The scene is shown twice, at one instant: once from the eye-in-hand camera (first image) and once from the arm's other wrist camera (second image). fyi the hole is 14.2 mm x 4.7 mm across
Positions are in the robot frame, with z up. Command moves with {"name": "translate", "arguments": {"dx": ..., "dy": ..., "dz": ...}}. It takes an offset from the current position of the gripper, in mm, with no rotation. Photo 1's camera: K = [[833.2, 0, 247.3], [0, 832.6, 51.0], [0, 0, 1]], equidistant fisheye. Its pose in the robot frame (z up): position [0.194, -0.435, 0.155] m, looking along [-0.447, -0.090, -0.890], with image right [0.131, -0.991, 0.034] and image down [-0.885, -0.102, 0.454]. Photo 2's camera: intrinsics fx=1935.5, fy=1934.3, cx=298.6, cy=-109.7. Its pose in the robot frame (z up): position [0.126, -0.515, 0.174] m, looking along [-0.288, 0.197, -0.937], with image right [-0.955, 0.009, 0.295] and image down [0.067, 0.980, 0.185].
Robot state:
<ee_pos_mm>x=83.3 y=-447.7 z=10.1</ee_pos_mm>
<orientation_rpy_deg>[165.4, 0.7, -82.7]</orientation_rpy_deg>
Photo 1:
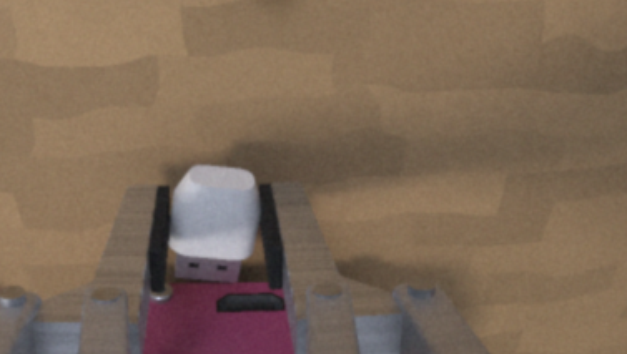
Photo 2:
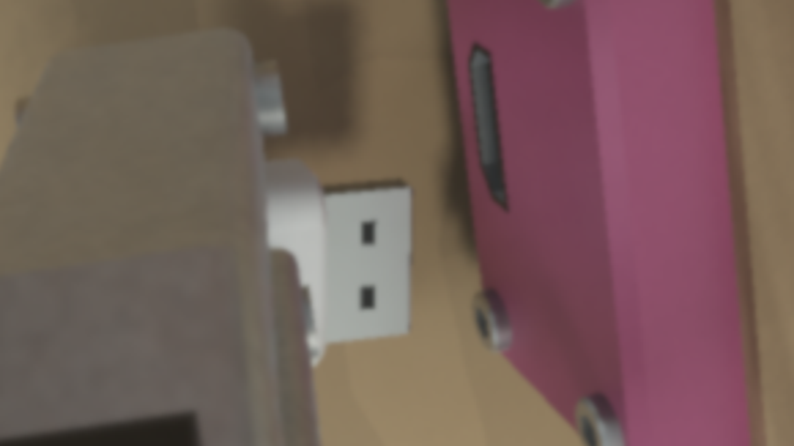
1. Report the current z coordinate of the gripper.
10.1 mm
